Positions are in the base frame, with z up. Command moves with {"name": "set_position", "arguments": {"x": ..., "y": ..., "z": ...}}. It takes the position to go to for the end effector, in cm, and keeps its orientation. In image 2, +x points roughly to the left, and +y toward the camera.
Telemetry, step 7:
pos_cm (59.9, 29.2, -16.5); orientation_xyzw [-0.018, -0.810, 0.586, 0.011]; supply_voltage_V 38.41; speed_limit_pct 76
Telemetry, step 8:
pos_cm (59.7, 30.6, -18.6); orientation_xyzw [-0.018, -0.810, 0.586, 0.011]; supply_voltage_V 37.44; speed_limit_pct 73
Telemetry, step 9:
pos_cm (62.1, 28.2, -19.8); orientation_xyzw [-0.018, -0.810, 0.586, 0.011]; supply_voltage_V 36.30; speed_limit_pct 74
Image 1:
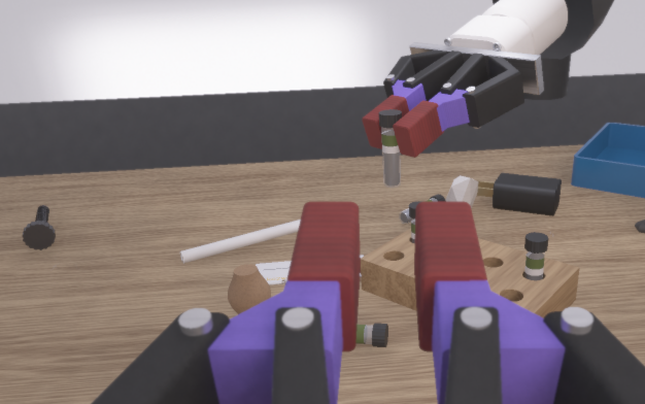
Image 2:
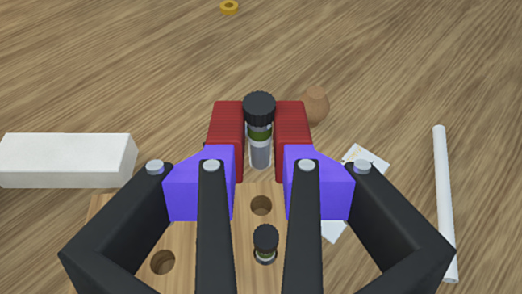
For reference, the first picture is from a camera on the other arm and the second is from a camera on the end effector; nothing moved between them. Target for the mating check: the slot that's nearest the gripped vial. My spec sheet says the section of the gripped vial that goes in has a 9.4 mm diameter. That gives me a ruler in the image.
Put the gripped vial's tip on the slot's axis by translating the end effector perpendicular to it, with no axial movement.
{"name": "set_position", "arguments": {"x": 62.1, "y": 28.2, "z": -19.8}}
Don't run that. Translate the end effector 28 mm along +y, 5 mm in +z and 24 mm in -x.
{"name": "set_position", "arguments": {"x": 59.7, "y": 31.0, "z": -19.3}}
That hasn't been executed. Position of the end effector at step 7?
(59.9, 29.2, -16.5)
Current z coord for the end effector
-19.8 cm
